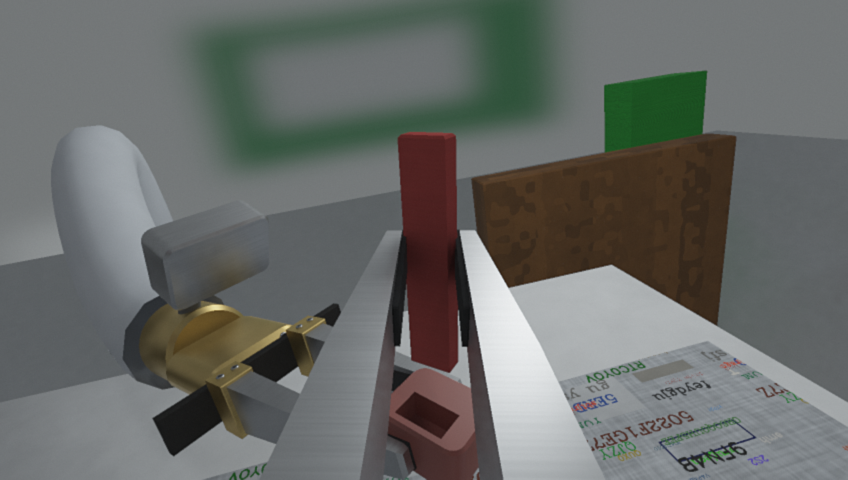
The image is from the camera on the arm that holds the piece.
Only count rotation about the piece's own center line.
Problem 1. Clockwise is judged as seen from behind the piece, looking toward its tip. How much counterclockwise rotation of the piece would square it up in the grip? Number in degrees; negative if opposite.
28
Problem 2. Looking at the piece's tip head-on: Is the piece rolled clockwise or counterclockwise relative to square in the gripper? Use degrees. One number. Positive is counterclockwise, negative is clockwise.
28
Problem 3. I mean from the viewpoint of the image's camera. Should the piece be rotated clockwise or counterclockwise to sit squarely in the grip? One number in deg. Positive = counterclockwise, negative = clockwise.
28
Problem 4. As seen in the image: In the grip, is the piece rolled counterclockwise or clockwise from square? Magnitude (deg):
clockwise, 28°
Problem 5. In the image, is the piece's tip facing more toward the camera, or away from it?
away
